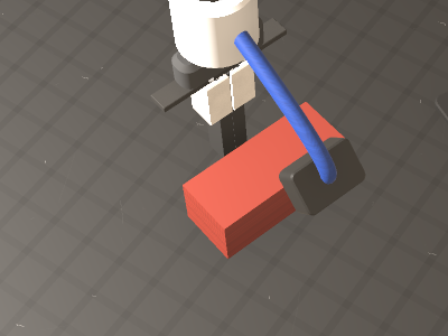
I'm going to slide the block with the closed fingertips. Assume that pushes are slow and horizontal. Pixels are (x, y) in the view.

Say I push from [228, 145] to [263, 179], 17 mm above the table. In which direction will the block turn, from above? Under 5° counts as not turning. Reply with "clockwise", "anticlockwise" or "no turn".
no turn
